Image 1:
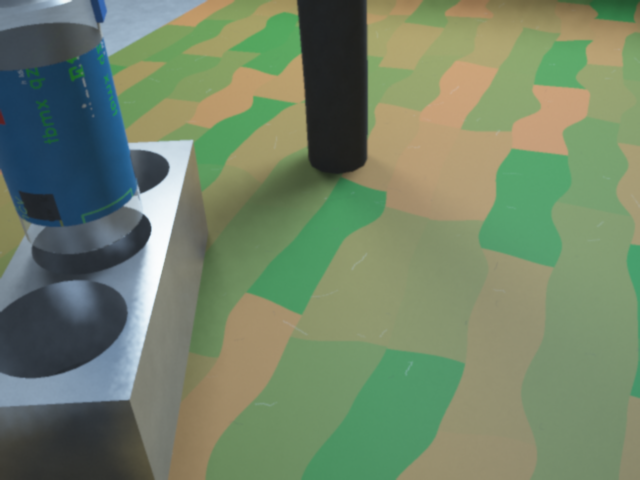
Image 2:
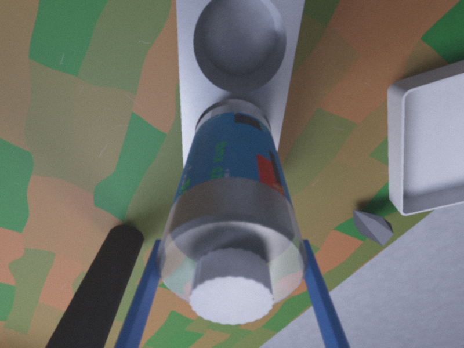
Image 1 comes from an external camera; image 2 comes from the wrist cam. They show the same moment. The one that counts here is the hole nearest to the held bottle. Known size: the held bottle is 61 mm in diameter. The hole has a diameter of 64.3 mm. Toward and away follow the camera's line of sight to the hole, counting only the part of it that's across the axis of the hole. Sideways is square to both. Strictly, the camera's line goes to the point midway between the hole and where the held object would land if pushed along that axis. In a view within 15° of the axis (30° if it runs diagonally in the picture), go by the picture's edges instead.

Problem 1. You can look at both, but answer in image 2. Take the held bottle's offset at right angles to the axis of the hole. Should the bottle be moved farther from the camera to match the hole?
Yes
